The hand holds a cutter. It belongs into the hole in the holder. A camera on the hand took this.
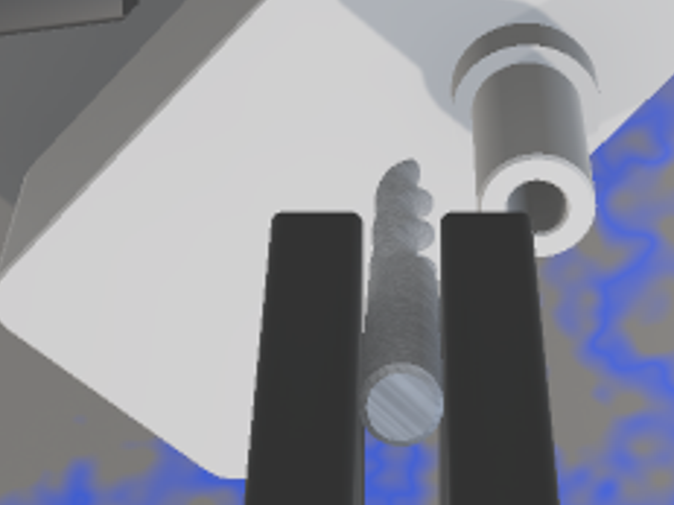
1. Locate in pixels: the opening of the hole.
x=536, y=208
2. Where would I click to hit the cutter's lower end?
x=404, y=186
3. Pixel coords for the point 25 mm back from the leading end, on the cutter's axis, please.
x=403, y=242
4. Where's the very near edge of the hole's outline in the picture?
x=535, y=181
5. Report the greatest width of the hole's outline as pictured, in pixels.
61 px
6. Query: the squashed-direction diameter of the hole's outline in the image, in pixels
52 px
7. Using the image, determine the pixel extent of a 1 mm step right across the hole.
10.4
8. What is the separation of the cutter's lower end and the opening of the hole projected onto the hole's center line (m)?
0.001 m
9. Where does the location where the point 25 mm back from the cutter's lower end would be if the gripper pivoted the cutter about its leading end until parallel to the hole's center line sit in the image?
x=404, y=334
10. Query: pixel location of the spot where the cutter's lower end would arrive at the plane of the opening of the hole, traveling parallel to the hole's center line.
x=404, y=180
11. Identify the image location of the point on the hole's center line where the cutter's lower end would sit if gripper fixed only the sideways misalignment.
x=537, y=213
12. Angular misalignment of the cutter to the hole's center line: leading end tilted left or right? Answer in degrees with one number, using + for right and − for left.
-1
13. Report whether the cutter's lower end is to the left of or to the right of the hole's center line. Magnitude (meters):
left, 0.012 m
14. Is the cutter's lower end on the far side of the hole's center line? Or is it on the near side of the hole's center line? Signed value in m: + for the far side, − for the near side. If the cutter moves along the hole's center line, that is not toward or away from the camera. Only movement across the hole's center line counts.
-0.004
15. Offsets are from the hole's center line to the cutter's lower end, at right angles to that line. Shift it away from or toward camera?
Away
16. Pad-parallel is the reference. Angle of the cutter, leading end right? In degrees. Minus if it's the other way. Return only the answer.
0
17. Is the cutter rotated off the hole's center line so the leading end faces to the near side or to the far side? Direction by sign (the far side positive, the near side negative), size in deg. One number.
19
